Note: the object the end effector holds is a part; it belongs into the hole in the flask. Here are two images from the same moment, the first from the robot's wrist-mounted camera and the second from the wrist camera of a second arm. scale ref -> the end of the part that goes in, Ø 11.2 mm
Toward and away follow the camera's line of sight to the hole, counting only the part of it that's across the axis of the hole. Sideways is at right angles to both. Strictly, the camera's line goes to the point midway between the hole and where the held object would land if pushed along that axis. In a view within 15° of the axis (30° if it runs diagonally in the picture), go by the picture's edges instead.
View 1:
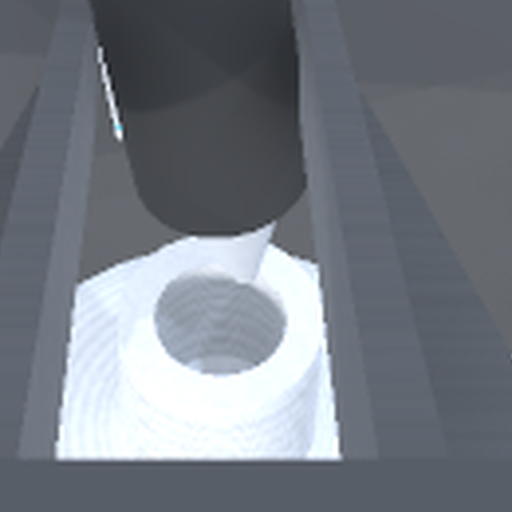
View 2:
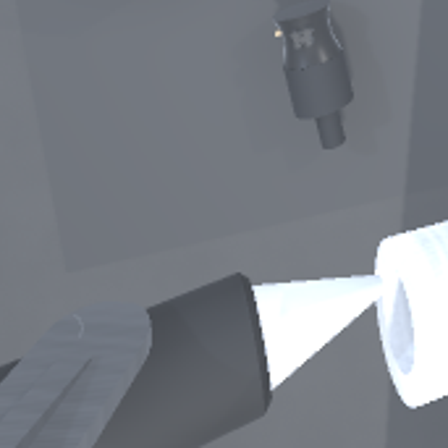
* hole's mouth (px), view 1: [220, 318]
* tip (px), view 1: [245, 273]
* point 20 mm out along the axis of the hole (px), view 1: [222, 179]
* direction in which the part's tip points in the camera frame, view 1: [0.13, 0.68, 0.72]
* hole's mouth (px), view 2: [397, 319]
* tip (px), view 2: [380, 284]
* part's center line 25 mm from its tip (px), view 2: [171, 376]
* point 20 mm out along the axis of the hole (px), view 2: [229, 375]
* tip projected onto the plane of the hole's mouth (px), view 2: [387, 281]
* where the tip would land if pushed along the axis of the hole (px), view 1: [245, 279]
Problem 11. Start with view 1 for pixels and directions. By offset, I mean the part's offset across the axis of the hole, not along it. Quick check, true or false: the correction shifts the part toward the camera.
True
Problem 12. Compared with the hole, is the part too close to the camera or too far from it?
Too far
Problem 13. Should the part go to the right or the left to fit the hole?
It should go to the left.
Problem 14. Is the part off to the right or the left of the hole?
It's off to the right.
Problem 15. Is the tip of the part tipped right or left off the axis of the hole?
right
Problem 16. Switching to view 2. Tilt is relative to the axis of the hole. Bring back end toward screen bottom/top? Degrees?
Toward screen top, 6°
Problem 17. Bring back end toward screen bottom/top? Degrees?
Toward screen top, 6°
